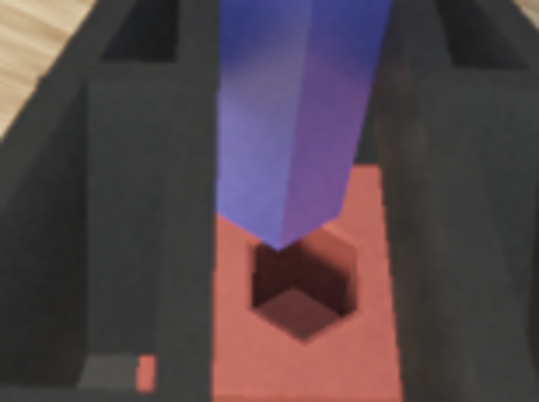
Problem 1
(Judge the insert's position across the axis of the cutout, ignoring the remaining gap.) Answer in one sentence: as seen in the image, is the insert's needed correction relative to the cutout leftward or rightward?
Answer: Its needed correction is rightward.
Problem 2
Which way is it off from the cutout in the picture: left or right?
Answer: Left
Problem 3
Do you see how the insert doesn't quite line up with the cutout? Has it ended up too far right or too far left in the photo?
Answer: It's ended up too far left.
